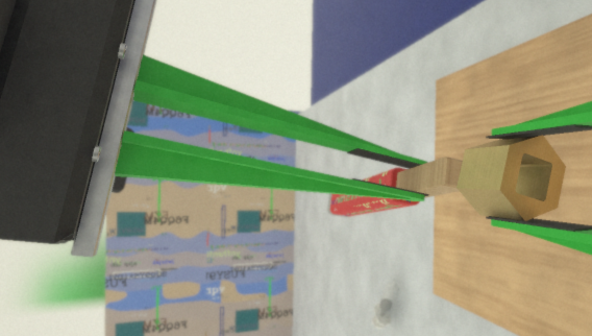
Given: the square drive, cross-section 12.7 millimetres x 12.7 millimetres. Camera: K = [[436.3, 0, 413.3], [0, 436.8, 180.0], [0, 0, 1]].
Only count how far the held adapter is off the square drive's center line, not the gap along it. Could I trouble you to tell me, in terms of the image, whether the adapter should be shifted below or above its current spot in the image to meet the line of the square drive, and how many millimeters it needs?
Above, 4.5 mm
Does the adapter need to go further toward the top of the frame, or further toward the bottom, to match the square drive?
Further toward the top
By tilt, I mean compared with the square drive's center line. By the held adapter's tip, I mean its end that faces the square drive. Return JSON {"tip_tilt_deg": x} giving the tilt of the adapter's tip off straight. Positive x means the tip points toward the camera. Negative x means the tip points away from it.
{"tip_tilt_deg": -3}
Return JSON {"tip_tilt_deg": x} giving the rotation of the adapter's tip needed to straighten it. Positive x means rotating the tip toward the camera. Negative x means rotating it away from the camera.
{"tip_tilt_deg": 3}
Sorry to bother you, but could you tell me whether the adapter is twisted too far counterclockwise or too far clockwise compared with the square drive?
Clockwise
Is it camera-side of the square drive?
Yes.
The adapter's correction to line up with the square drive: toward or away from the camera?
Away
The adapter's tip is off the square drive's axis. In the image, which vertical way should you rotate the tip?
Down
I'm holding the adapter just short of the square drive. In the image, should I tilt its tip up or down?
Down
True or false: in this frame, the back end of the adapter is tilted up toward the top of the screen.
False
